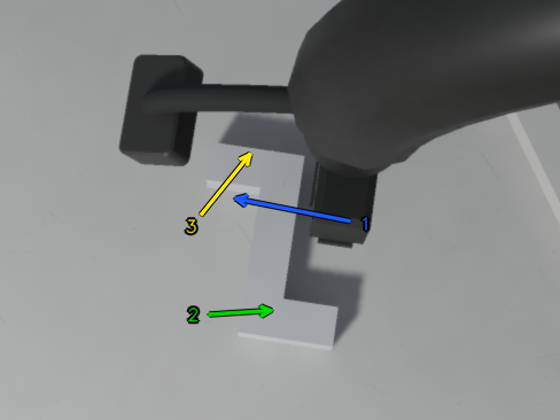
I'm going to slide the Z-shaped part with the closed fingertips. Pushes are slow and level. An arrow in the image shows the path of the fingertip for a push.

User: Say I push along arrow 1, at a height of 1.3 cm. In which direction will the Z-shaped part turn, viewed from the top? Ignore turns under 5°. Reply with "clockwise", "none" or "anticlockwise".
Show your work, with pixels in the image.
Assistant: The push goes from (349, 221) to (236, 198).
In the image, it goes mostly left.
The center of mass is at (271, 245).
The push's line passes above the center of mass.
Pushing left, above the center of mass, turns it counterclockwise.
Answer: anticlockwise
